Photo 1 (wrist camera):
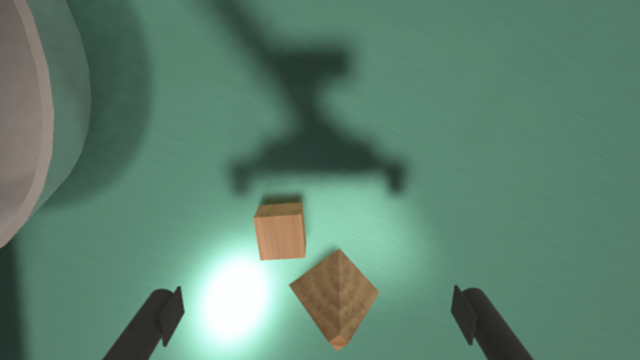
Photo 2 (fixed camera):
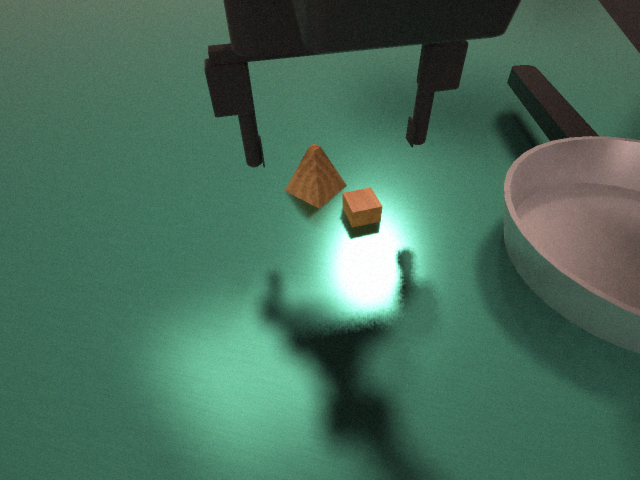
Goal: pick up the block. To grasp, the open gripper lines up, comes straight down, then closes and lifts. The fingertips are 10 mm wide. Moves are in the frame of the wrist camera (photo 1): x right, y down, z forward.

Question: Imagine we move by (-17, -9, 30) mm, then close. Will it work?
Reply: No

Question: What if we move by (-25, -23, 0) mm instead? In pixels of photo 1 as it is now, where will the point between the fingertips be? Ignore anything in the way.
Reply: (241, 227)

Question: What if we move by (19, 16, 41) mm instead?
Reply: (360, 302)
